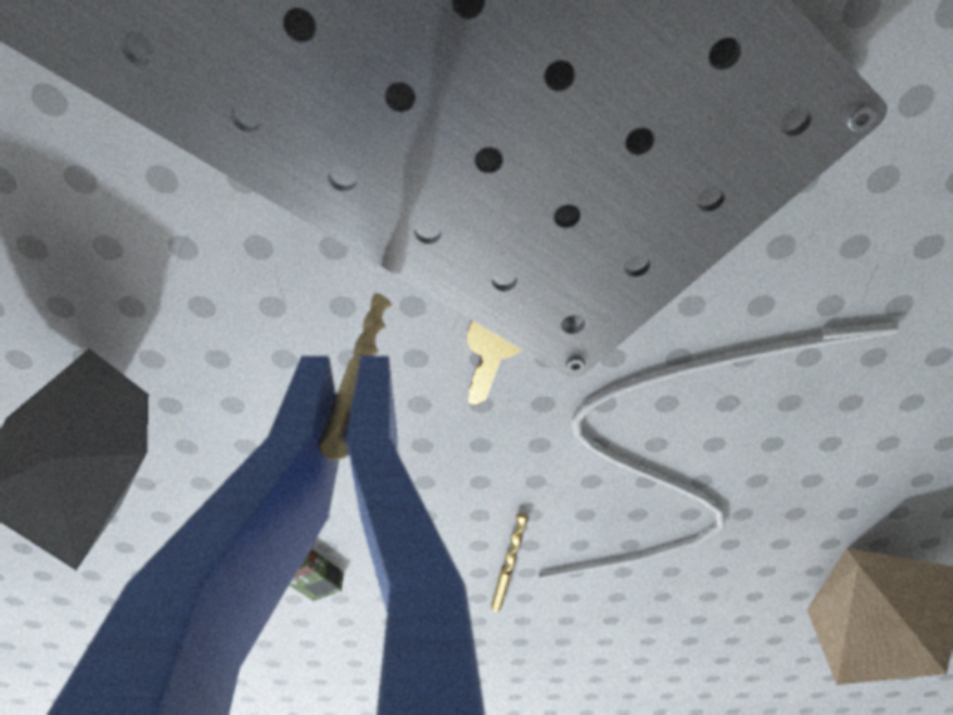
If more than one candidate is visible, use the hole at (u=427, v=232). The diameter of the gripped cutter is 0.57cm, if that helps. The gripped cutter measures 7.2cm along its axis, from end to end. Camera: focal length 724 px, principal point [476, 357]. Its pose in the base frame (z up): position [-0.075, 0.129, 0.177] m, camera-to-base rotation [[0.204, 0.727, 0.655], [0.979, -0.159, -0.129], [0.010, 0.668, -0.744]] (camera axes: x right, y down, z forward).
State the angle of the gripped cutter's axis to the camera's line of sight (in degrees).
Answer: 22
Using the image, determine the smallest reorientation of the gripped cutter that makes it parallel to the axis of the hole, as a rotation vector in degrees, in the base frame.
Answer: [3, 16, 0]
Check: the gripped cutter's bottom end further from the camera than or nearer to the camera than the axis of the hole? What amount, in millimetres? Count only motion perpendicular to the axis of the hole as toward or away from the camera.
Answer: 20 mm further
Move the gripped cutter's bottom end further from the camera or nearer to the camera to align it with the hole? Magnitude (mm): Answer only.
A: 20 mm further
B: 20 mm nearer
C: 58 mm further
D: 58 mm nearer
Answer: B
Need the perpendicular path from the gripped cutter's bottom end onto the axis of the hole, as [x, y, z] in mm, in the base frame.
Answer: [-14.9, 15.9, 0.0]
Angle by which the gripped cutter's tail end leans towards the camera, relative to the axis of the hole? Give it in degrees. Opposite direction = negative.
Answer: +16
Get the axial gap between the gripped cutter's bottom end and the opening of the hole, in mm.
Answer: 4
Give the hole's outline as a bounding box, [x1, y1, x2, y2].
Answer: [414, 221, 441, 244]
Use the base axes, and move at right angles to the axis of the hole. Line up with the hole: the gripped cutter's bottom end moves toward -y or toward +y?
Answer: +y
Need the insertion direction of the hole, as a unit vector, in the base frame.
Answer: [0.00, 0.00, -1.00]
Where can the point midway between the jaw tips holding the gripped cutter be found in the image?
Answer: [351, 399]
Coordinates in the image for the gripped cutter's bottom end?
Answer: [382, 299]
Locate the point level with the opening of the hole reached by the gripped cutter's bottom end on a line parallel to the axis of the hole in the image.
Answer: [384, 290]
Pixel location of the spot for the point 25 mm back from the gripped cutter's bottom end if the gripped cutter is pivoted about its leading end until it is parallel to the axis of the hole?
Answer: [373, 364]
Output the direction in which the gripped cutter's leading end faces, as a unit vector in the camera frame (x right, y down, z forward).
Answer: [0.00, -0.43, 0.90]
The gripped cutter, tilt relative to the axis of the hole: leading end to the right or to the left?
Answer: Right
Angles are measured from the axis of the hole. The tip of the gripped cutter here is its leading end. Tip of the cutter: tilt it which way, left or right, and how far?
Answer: 3° to the left
